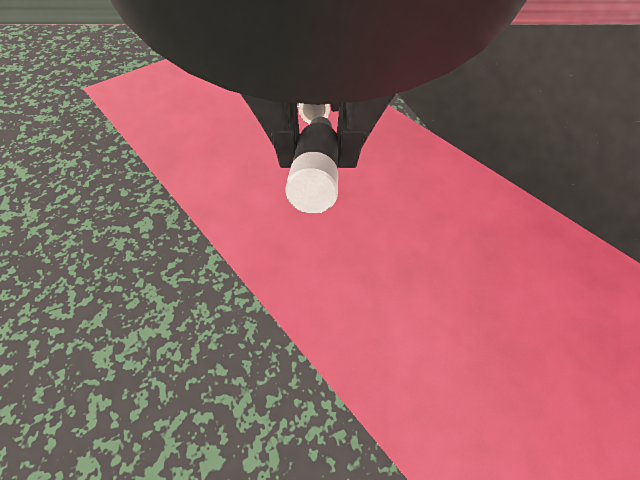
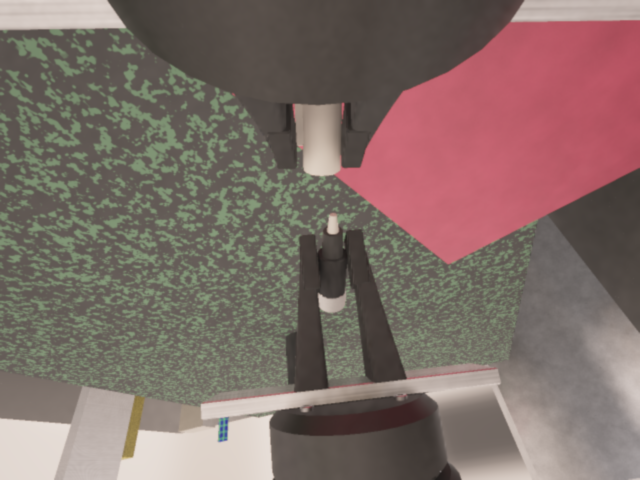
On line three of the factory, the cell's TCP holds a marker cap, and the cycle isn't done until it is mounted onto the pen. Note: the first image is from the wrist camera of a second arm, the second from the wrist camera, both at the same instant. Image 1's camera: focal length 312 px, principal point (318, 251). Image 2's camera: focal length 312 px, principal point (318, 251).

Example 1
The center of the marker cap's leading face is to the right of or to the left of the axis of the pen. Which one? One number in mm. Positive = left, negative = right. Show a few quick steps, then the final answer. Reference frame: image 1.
Leading end at (314, 109), pen at (321, 120)
Gap along the axis ≈ 19.6 mm
Pushed straight on, it lands at (310, 125)
Its miss has a component of 10.1 px left
Scale that way ≈ 2.49 px/mm
Offset = 10.1 / 2.49 = 4.1 mm
So: +4.1
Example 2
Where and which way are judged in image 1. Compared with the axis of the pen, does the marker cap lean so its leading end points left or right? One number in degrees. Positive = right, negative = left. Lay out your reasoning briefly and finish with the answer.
Leading end at (314, 109)
10 mm back along its center line: (315, 103)
If it were straight, that would be at (315, 102)
The difference has a component of 0.2 px right
At about 2.12 px/mm, that's 0.2 / 2.12 = 0.1 mm
Its tail end leans asin(0.1 / 10) = 1° that way, so its leading end points left
So: -1
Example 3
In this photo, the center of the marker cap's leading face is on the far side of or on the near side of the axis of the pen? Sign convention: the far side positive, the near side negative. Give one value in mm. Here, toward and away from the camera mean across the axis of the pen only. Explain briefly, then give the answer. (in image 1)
Image 1: leading end at (314, 109), pen at (321, 120)
Image 2: leading end at (322, 169), pen at (333, 214)
Let g be the gap along the axis, d the offset away from image 1's camera, and s the offset to the right in image 1
s ≈ -4.0 mm
In image 1 it looks 4.2 mm out along the axis: 0.35 g - 0.94 d - 0.04 s = 4.2
In image 2 it looks 17.6 mm out along the axis: 0.86 g + 0.49 d + 0.16 s = 17.6
Solving: g = 19.5 mm, d = 3.0 mm
So: +3.0
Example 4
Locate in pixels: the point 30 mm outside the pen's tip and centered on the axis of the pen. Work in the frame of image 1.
(325, 97)
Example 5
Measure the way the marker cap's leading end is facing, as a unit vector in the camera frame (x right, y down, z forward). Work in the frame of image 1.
[-0.06, 0.65, -0.76]
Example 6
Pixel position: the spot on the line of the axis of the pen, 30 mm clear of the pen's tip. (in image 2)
(334, 143)
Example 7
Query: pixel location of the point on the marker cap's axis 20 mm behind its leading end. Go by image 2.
(321, 114)
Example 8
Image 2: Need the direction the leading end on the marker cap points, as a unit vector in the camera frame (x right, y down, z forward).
[0.01, 0.82, 0.57]
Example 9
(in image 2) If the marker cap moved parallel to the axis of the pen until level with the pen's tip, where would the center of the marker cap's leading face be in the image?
(322, 212)
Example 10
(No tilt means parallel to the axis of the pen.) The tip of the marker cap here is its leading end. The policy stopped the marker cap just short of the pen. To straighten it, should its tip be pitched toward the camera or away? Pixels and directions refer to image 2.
Its tip should be pitched away from the camera.
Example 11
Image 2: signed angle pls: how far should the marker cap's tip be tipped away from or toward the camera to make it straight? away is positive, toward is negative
+2°
